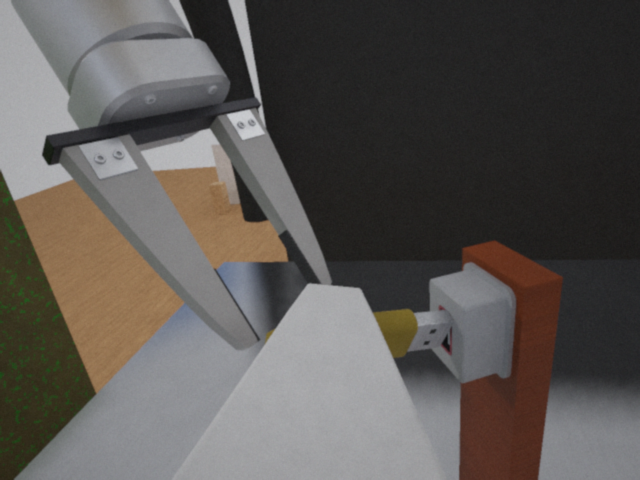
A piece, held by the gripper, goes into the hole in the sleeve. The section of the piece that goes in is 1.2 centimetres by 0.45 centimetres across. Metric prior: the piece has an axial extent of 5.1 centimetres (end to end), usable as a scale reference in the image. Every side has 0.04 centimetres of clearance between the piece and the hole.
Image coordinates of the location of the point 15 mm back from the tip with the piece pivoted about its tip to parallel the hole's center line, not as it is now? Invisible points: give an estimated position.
x=395, y=342

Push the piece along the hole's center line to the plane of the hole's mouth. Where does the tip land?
x=447, y=327

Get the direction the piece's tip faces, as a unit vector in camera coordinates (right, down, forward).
[0.95, -0.04, 0.31]

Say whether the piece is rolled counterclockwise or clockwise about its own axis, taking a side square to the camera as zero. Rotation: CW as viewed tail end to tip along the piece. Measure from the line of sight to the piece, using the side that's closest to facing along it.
counterclockwise

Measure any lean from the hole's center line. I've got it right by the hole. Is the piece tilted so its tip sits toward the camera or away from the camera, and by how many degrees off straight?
Tip away from the camera, 9.1°

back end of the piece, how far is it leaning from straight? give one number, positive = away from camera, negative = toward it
-9.1°

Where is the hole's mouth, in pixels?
x=445, y=330

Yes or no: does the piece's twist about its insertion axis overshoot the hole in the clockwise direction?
Yes

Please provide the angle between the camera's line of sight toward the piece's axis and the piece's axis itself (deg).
56.9°

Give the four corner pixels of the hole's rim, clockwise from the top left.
x=440, y=307, x=450, y=316, x=450, y=353, x=440, y=343

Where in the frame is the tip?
x=443, y=328

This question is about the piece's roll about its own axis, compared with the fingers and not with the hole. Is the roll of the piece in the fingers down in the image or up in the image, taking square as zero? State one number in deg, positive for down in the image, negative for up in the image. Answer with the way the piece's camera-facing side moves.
20.8

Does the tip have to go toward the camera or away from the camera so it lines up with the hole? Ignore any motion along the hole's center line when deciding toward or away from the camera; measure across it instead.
away

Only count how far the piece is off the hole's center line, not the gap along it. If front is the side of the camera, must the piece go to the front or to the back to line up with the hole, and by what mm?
To the back, 2.2 mm.

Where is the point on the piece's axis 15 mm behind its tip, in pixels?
x=396, y=334

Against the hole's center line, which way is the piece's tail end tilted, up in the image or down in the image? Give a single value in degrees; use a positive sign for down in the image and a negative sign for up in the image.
-7.3

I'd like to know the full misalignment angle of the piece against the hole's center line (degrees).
11.7°

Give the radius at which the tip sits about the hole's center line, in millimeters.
2.3 mm
